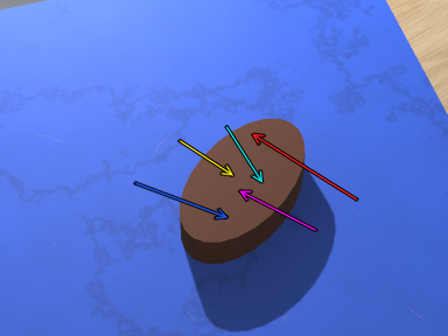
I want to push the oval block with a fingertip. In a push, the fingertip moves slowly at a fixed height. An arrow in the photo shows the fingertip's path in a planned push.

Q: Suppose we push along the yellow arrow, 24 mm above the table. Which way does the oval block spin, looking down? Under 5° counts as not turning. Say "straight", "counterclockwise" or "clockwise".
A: straight
